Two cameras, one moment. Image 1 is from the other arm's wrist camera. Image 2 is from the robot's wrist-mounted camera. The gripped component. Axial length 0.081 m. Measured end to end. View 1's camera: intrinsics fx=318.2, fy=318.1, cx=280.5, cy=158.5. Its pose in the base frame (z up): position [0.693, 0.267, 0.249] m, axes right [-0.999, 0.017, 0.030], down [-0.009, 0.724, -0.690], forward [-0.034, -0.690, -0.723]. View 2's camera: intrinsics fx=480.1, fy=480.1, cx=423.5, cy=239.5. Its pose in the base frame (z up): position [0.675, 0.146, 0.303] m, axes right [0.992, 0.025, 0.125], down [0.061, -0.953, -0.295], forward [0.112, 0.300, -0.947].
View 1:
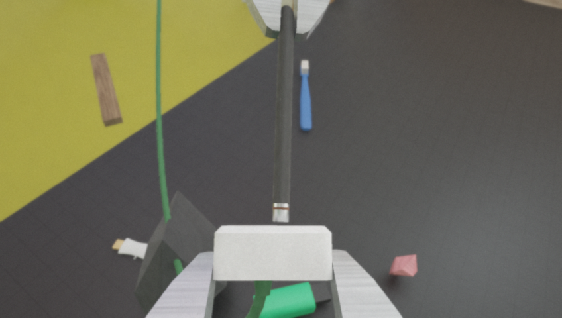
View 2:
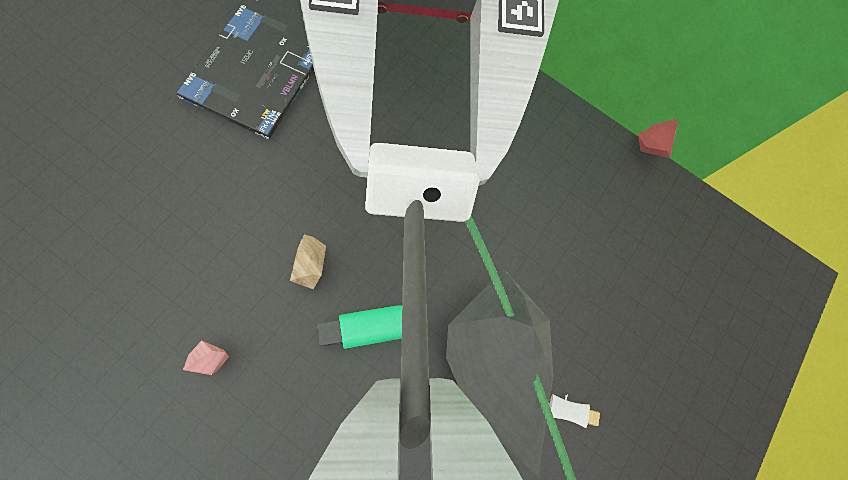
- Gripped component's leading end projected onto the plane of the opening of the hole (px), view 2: (413, 203)
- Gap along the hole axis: 1.5 mm
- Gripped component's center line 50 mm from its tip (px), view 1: (284, 88)
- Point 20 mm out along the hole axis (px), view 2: (435, 232)
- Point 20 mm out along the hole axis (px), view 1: (264, 167)
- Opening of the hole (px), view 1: (263, 225)
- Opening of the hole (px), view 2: (432, 194)
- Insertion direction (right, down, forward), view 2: [-0.05, -0.65, 0.76]
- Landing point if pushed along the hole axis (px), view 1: (280, 225)
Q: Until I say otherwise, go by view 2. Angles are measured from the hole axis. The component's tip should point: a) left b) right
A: a
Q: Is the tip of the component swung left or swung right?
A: It's swung right.
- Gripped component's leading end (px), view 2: (413, 205)
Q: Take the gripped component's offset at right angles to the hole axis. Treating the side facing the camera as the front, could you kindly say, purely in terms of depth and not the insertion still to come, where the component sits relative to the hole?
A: Behind it
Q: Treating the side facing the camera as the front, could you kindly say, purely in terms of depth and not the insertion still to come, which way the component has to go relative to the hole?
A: Toward the front
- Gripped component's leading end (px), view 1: (280, 221)
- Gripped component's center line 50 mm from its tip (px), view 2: (414, 319)
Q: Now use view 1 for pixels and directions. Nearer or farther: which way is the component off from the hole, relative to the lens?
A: Farther
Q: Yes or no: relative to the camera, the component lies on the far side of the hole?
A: Yes
